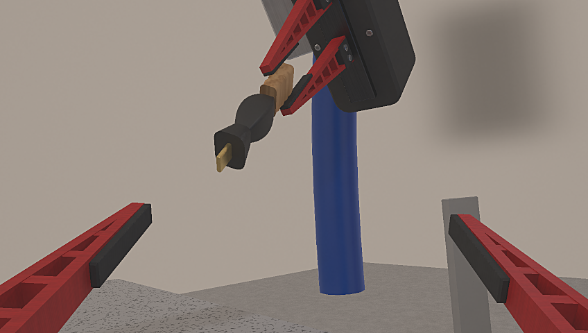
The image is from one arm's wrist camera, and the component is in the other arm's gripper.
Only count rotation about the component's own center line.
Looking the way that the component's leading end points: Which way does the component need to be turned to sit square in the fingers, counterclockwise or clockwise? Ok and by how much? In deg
clockwise, 30 deg
